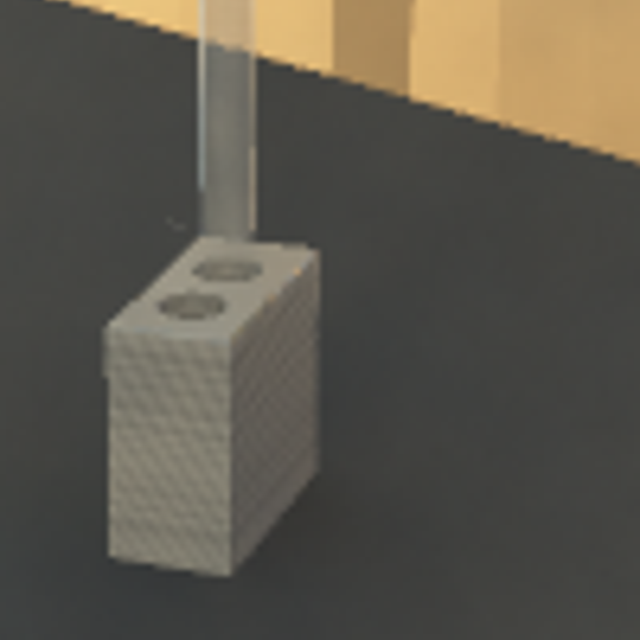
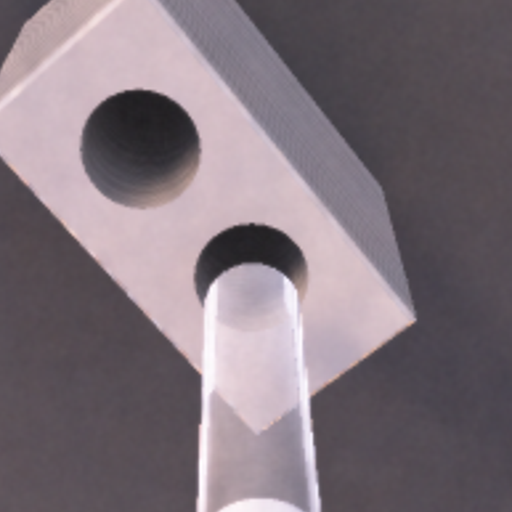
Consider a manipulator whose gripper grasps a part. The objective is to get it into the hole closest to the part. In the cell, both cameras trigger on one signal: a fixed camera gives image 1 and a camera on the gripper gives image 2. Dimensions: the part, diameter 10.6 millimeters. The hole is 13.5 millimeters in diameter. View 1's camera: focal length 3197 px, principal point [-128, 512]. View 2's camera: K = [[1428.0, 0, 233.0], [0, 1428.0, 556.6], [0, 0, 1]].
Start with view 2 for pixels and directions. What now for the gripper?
It's lined up and straight, so push it straight in.
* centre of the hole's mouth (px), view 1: [228, 270]
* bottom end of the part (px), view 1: [227, 231]
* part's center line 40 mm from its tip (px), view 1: [228, 30]
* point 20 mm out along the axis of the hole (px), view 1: [228, 172]
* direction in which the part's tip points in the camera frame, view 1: [0.05, 0.90, 0.43]
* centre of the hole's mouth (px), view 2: [251, 278]
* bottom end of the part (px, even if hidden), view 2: [252, 304]
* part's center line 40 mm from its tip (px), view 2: [258, 484]
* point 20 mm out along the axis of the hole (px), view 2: [253, 351]
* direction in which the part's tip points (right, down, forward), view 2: [0.00, -0.55, 0.84]
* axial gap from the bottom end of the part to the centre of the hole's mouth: 8 mm
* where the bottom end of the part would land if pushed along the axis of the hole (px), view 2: [251, 277]
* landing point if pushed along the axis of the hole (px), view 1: [227, 270]
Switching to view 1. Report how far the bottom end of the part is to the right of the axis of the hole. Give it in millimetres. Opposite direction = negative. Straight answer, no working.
0
